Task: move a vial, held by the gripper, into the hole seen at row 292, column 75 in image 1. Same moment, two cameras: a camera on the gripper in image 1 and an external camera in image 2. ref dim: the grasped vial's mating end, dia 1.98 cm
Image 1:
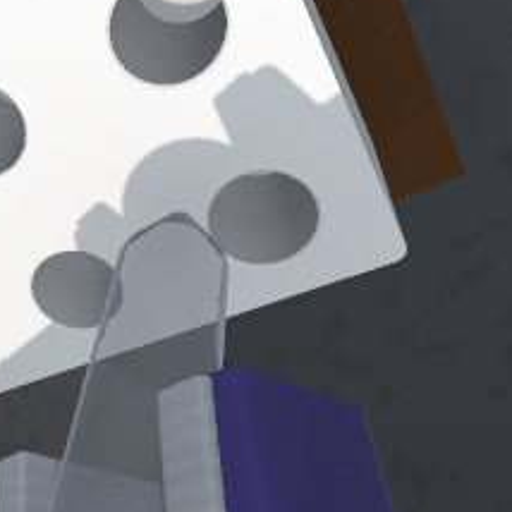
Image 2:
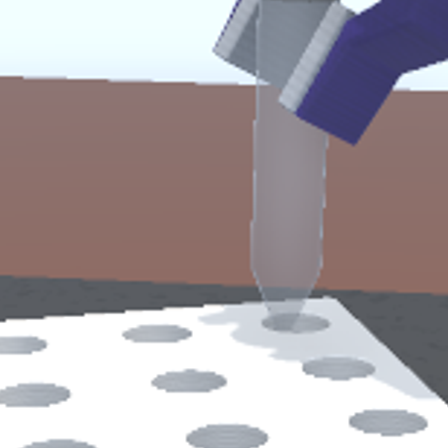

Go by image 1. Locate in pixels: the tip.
[179, 222]
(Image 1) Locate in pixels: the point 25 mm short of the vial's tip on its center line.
[167, 292]
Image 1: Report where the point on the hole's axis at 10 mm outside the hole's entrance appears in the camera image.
[67, 317]
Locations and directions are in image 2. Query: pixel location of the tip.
[283, 328]
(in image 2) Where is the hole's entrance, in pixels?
[338, 367]
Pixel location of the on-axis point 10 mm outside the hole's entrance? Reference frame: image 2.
[338, 332]
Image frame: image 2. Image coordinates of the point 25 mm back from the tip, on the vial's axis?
[286, 243]
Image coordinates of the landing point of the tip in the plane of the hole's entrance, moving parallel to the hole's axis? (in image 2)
[283, 337]
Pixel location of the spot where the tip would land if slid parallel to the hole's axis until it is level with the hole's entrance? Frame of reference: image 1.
[180, 215]
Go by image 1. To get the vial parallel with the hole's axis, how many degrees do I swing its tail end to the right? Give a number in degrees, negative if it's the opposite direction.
0
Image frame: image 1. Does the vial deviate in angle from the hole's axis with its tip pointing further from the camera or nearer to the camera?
Nearer
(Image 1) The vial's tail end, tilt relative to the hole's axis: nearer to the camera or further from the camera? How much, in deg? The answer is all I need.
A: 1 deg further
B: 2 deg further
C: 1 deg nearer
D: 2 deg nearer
B
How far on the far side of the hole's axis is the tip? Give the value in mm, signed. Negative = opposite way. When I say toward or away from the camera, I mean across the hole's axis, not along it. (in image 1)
-24
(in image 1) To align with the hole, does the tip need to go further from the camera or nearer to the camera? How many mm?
24 mm further
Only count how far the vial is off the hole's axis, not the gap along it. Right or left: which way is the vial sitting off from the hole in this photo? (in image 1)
right
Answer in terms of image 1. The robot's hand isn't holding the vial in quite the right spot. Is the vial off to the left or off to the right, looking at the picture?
It's off to the right.
